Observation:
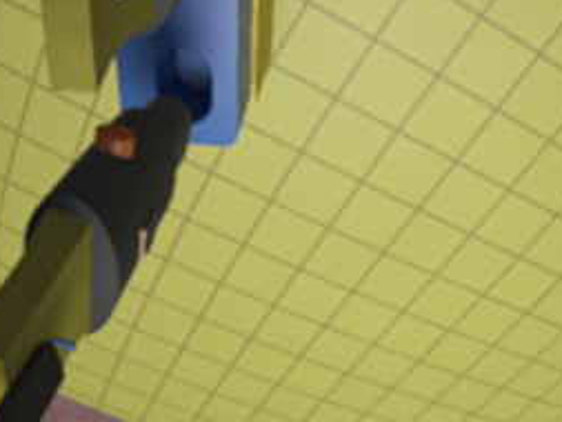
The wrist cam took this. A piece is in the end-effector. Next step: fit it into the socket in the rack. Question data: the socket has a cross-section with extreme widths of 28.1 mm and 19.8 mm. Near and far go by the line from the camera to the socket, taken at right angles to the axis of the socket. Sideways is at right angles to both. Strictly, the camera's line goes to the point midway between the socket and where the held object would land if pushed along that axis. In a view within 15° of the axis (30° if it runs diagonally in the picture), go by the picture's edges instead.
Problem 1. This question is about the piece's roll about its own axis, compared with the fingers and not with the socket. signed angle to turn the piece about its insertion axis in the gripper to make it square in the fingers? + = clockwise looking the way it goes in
-21°
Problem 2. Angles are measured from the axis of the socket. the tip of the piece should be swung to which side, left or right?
left
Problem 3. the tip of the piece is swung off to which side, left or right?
right
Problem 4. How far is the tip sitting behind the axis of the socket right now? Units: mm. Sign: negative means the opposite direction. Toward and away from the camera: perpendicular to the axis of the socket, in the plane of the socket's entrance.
3
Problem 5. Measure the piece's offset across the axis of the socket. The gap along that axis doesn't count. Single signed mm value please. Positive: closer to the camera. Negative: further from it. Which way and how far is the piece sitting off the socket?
-3
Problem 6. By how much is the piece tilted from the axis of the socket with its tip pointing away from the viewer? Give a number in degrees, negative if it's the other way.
2
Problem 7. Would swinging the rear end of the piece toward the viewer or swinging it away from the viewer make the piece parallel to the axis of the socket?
away
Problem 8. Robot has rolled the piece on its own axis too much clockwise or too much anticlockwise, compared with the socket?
clockwise
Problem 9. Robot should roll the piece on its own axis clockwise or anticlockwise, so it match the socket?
anticlockwise
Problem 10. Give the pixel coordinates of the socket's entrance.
x=183, y=87
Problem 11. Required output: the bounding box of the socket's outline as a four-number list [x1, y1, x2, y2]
[155, 50, 211, 123]
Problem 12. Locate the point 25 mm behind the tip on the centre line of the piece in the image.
x=139, y=168
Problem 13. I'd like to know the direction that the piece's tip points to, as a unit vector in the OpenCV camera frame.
[-0.04, -0.45, 0.89]
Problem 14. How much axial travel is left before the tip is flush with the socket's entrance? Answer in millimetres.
23 mm
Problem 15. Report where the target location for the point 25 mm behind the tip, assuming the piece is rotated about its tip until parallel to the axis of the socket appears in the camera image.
x=144, y=174
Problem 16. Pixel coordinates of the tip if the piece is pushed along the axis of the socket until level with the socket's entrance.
x=184, y=96
